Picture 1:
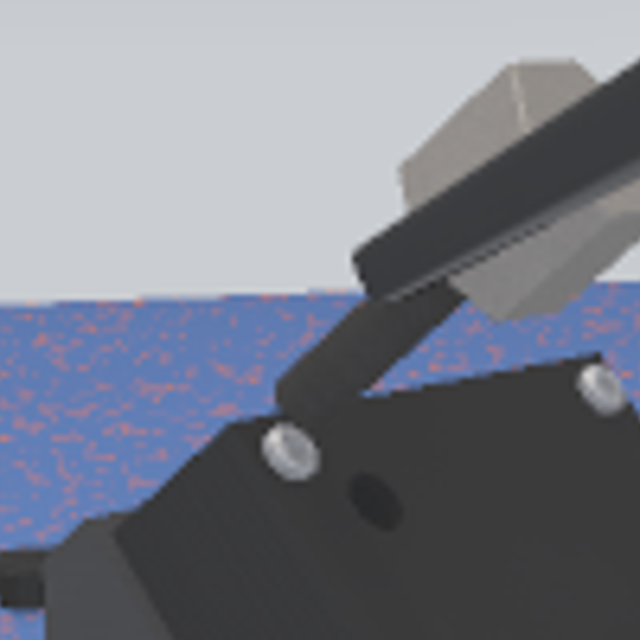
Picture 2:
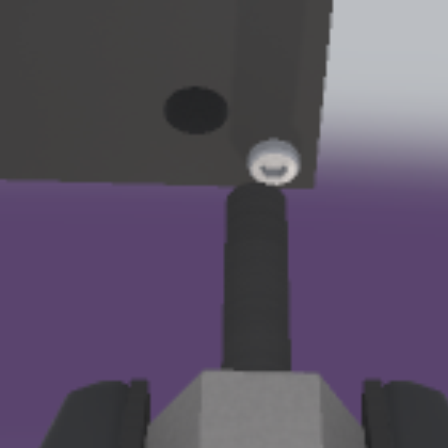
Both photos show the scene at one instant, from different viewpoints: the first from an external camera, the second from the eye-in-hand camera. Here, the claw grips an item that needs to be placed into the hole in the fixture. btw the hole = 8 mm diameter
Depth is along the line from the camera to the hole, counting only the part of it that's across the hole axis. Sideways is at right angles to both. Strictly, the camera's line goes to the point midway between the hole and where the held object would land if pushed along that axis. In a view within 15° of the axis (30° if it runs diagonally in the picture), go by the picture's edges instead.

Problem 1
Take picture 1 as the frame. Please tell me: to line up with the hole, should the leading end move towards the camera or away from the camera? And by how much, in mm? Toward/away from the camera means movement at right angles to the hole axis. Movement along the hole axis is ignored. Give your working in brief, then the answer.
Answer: Picture 1: leading end at (295, 410), hole at (376, 501)
Picture 2: leading end at (256, 196), hole at (196, 111)
Let g be the gap along the axis, d the offset away from picture 1's camera, and s the offset downward in picture 1
s ≈ -13.7 mm
In picture 1 it looks 0.0 mm out along the axis: 0.82 g + 0.57 d + 0.01 s = 0.0
In picture 2 it looks 8.2 mm across the axis (right is positive): -0.94 d - 0.34 s = 8.2
Solving: g = 2.8 mm, d = -3.8 mm
Final answer: away, 3.8 mm
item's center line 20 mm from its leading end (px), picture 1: (406, 307)
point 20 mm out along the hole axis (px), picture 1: (488, 402)
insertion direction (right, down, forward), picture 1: [-0.66, 0.57, 0.50]
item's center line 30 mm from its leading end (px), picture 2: (256, 410)
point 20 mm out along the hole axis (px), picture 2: (188, 239)
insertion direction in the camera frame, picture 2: [0.00, -0.56, 0.83]
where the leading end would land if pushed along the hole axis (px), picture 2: (256, 179)
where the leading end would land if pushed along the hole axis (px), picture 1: (279, 424)
